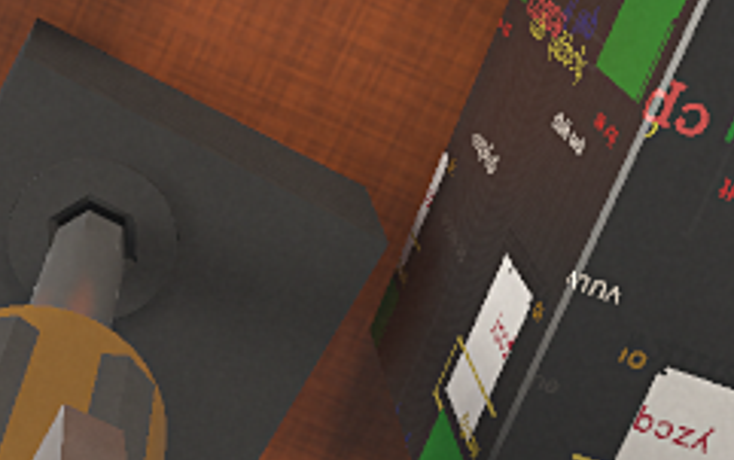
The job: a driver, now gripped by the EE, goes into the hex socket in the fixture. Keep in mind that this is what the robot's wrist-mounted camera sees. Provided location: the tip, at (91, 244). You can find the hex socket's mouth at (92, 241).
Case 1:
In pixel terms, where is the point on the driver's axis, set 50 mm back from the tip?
(50, 381)
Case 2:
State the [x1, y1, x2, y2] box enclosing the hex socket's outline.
[56, 205, 127, 277]
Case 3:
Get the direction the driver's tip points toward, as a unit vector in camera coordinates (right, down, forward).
[0.05, -0.31, 0.95]
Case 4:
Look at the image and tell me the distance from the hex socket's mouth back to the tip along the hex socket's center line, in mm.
1.3 mm
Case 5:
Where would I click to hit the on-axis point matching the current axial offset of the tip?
(91, 244)
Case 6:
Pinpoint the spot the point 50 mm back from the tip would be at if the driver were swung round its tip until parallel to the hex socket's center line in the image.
(73, 392)
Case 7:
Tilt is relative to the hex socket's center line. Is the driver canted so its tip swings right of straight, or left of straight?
Right
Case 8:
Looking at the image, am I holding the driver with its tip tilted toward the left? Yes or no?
No
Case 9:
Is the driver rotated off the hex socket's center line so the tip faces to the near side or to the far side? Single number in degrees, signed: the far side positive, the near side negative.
1
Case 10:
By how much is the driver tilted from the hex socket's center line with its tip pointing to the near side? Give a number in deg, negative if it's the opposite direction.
-1
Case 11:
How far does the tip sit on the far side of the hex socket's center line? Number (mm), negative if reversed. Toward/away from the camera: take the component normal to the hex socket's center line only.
0.0
